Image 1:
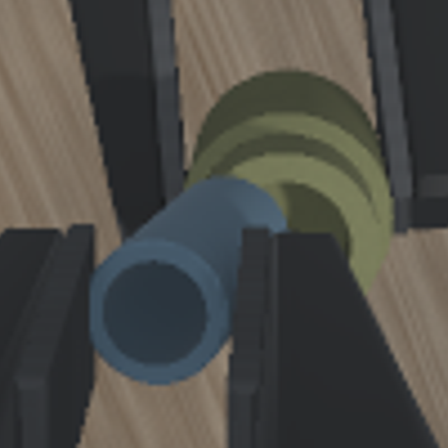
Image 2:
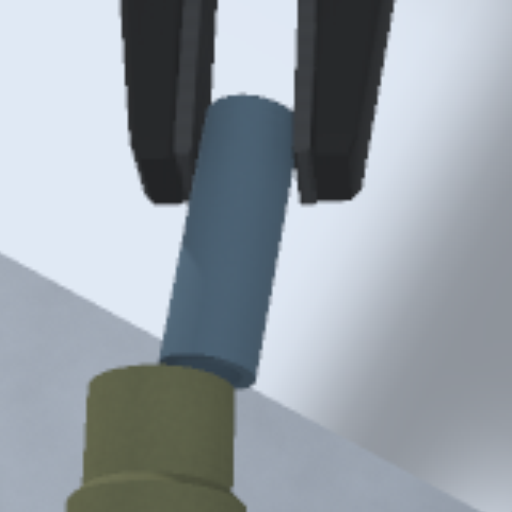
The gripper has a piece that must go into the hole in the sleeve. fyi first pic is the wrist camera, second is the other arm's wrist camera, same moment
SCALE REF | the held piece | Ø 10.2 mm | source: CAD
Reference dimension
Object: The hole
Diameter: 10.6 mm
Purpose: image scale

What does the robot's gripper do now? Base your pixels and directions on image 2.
Tilt the piece's rear end 7.8° to the left, pivoting on its tip. Shift the piece 4.5 mm to the left and 1.6 mm away from the viewer. Then guide it straight in.
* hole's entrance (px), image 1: (285, 246)
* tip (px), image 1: (226, 239)
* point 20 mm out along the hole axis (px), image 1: (283, 299)
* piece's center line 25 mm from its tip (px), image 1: (166, 301)
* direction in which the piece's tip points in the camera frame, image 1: [0.22, -0.12, 0.97]
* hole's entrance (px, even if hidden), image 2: (161, 391)
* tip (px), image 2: (207, 372)
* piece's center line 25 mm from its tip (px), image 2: (247, 153)
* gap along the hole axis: 1.7 mm
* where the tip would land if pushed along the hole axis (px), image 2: (206, 387)
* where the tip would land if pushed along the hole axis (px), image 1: (226, 235)
